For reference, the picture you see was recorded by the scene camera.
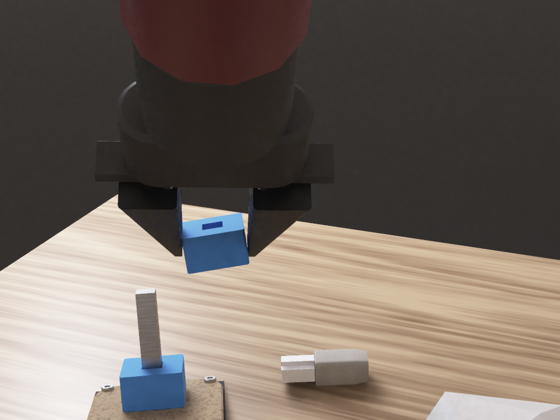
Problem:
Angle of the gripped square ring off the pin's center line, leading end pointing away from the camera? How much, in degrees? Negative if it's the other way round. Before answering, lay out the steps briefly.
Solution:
If it were straight, the gripped square ring would be seen about 78° from end-on
It's seen about 72° from end-on
Its back end leans 78 - 72 = 6° closer to the camera, so its leading end points farther from the camera
Answer: 6
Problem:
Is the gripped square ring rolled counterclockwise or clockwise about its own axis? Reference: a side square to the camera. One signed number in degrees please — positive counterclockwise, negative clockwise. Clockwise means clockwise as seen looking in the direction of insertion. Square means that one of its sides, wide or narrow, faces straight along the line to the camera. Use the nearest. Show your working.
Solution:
Across its leading end, its midline runs from (187, 264) to (248, 254)
Square to the camera, that would run from (187, 265) to (248, 254)
So it's rolled about 2° clockwise
Answer: -2
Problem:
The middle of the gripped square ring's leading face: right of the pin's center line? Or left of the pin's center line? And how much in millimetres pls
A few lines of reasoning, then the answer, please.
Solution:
Leading end at (218, 259), pin at (145, 291)
Gap along the axis ≈ 10.1 mm
Pushed straight on, it lands at (220, 282)
Its miss has a component of 74.8 px right
Scale that way ≈ 2.37 px/mm
Offset = 74.8 / 2.37 = 31.6 mm
Answer: Right, 31.6 mm
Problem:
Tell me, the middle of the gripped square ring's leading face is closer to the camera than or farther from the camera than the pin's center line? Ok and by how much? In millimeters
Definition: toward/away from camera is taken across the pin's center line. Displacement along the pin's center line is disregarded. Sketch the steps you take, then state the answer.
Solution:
Leading end at (218, 259), pin at (145, 291)
Gap along the axis ≈ 10.1 mm
Pushed straight on, it lands at (220, 282)
Its miss has a component of 1.4 px farther from the camera
Scale that way ≈ 0.55 px/mm
Offset = 1.4 / 0.55 = 2.5 mm
Answer: Farther, 2.5 mm
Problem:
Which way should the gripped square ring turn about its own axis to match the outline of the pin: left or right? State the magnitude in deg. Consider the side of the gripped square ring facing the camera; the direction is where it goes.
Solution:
0 degrees
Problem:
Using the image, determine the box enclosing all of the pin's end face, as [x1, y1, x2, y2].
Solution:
[135, 288, 155, 294]
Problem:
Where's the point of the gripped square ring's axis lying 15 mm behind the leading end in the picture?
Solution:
(212, 226)
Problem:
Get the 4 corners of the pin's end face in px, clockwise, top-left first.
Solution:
(136, 289), (155, 288), (154, 292), (135, 294)
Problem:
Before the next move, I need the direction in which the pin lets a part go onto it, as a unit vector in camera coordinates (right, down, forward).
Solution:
[0.07, 0.98, 0.17]
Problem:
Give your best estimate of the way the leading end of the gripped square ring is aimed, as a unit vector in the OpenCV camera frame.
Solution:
[0.15, 0.95, 0.27]
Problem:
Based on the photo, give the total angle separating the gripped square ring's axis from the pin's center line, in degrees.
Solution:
8 degrees
